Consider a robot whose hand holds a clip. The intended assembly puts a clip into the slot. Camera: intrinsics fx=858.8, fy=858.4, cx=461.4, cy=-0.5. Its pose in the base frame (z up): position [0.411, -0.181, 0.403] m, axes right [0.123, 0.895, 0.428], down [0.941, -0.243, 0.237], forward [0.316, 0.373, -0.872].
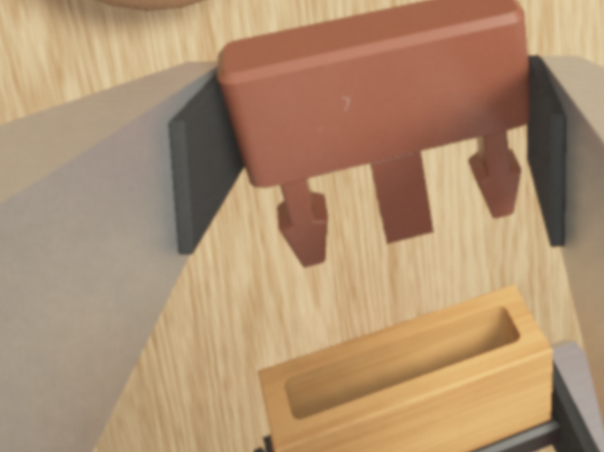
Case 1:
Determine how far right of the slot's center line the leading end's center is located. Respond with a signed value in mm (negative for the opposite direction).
2
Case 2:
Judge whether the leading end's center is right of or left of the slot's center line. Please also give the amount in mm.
right, 2 mm
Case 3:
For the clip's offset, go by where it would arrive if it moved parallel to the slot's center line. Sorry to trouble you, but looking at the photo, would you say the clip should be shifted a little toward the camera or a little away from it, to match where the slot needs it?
toward
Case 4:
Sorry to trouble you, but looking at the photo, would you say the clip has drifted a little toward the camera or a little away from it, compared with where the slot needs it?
away
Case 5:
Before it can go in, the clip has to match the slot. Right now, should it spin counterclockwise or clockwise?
counterclockwise
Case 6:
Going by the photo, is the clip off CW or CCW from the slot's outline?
It's off 8° CW.
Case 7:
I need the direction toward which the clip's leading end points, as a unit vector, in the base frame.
[0.98, 0.07, -0.21]
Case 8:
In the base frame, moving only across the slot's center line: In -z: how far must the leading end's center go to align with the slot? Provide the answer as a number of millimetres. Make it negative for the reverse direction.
-6
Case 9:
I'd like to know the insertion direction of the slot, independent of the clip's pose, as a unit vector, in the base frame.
[0.98, 0.00, -0.22]
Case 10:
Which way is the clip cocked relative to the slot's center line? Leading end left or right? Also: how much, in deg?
right, 4 degrees
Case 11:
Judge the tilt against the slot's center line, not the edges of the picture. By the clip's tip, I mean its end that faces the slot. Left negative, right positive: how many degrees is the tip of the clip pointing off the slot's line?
4°
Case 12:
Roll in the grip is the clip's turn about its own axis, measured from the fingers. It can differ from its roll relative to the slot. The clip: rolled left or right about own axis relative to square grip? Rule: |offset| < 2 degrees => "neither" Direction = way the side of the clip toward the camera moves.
right
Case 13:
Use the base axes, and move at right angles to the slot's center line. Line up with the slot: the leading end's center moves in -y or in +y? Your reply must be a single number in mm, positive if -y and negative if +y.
4
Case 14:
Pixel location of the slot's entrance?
(405, 359)
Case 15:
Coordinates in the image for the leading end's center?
(406, 225)
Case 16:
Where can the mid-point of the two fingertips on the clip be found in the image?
(385, 109)
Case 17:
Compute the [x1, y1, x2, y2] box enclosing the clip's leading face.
[297, 184, 515, 268]
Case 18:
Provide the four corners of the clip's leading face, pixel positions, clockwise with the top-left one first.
(297, 236), (503, 184), (515, 214), (301, 268)
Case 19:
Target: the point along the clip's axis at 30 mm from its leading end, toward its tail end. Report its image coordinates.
(378, 68)
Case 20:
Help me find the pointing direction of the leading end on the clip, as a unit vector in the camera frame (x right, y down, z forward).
[0.09, 0.85, 0.51]
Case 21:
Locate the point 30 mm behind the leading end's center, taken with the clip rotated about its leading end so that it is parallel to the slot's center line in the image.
(394, 65)
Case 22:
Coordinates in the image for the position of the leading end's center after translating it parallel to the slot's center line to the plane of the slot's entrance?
(414, 320)
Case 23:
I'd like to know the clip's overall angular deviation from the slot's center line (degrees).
4 degrees
